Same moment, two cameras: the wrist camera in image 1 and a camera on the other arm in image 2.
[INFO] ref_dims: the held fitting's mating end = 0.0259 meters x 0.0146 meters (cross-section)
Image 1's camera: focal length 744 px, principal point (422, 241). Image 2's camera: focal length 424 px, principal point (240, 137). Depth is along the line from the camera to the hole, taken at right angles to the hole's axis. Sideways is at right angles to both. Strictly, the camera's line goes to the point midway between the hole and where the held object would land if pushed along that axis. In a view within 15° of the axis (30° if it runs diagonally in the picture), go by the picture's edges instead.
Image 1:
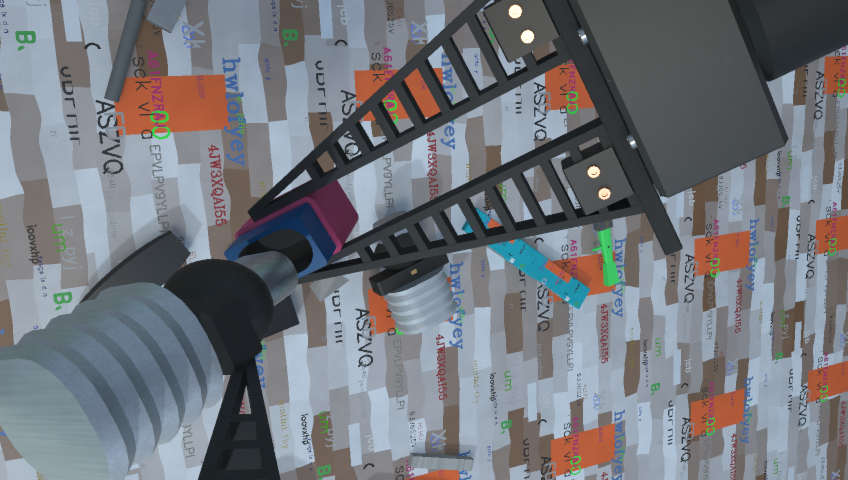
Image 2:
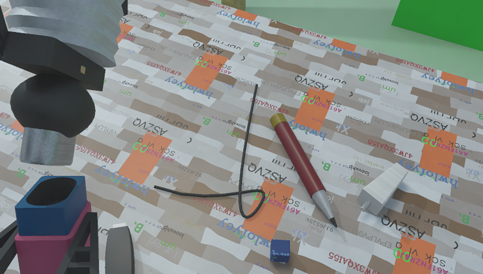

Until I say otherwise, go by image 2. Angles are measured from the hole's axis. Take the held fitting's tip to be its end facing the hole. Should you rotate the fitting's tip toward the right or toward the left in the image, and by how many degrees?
Toward the right, 14°

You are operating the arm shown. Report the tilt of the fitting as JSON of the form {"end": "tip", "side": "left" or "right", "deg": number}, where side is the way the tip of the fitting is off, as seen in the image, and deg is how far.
{"end": "tip", "side": "left", "deg": 14}

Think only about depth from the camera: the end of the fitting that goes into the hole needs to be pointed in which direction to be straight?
Away from the camera

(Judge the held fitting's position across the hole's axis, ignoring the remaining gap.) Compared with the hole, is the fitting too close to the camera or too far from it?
Too close

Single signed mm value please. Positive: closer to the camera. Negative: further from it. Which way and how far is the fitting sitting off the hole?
2

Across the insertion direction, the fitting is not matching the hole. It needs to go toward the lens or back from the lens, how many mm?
Back from the lens, 2 mm.

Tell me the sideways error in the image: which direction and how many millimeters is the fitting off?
Left, 1 mm
